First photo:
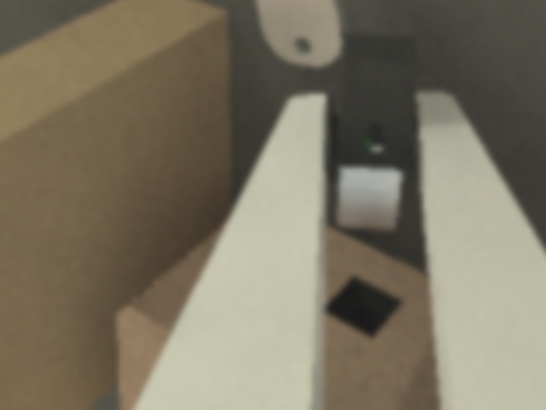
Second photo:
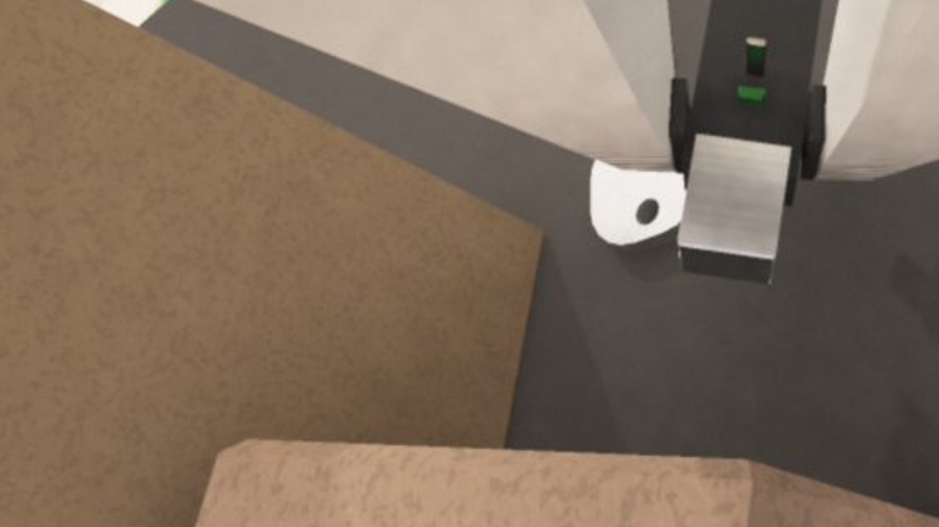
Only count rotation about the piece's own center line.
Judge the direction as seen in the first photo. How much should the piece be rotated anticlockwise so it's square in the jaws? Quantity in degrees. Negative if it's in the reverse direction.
0
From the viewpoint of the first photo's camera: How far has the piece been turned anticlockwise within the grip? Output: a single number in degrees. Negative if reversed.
0
